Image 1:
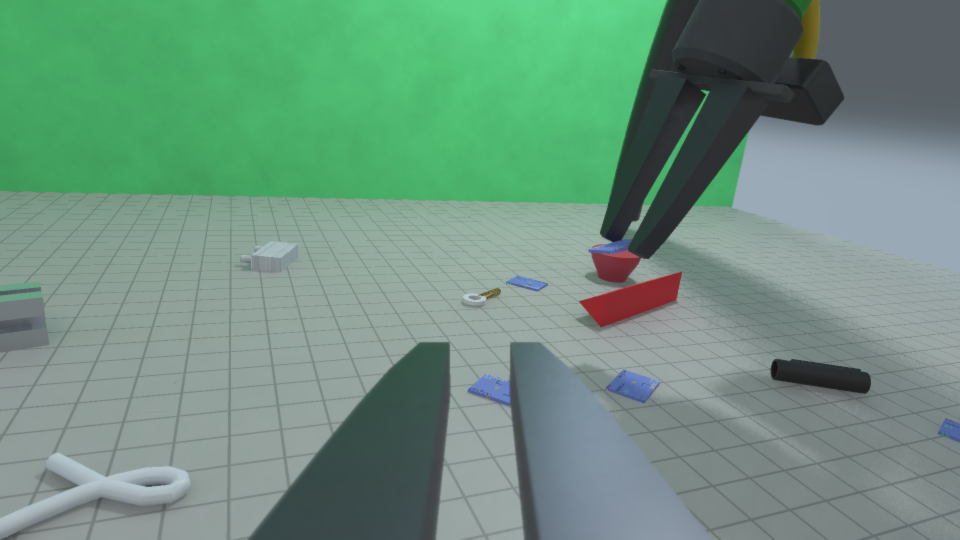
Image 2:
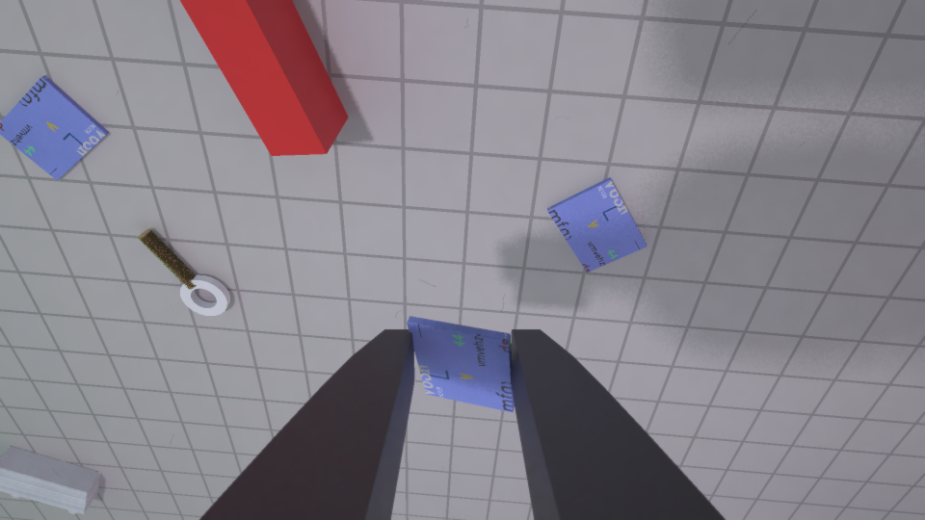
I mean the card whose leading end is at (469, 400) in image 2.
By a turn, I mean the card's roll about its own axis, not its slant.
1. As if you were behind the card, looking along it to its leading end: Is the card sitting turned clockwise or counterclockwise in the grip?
clockwise
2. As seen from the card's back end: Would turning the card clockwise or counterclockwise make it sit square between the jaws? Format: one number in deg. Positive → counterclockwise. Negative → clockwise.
+16
